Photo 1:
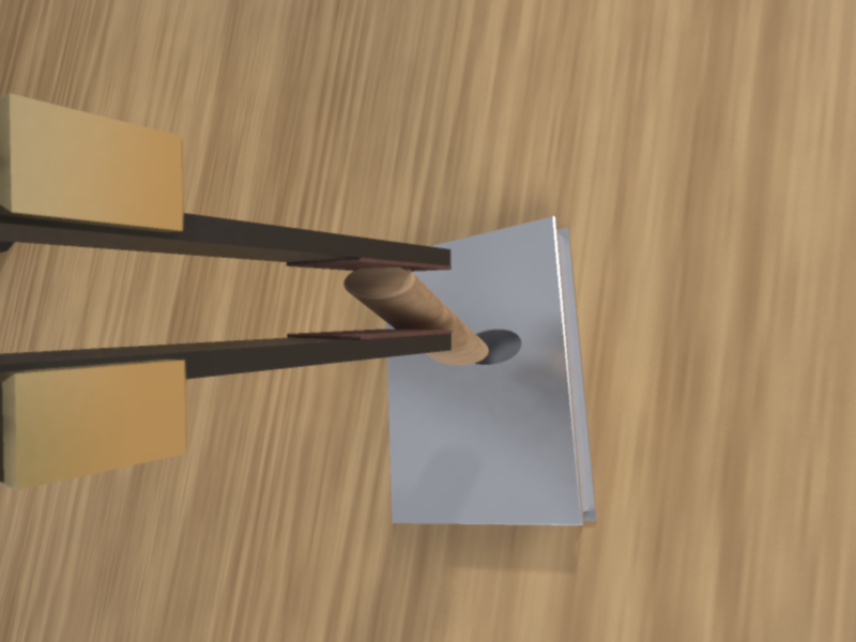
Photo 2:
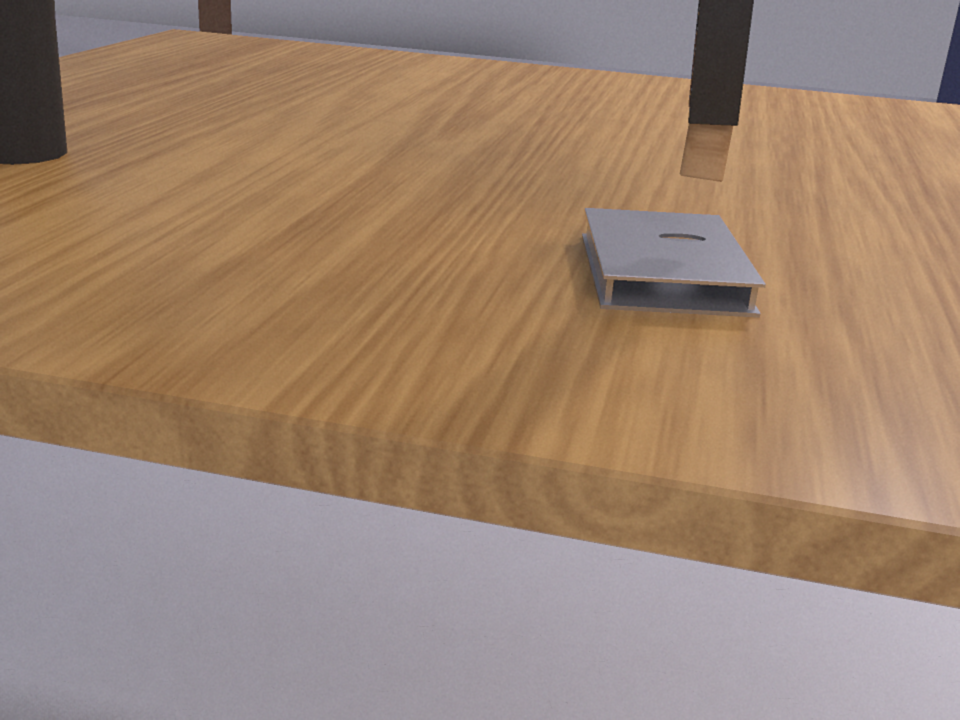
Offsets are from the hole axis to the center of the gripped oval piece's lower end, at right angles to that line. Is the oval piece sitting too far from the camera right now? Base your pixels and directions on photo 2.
No

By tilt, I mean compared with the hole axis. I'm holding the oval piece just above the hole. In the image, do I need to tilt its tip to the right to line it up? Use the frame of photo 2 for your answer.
Yes

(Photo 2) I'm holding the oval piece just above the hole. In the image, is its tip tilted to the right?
No

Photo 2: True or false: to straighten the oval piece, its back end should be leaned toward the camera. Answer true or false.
true

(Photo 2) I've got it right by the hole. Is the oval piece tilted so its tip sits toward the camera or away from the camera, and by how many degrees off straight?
Tip toward the camera, 13°

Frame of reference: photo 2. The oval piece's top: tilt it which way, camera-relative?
Toward the camera.

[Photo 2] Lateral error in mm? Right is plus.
5 mm

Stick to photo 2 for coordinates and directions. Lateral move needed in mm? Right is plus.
-5 mm
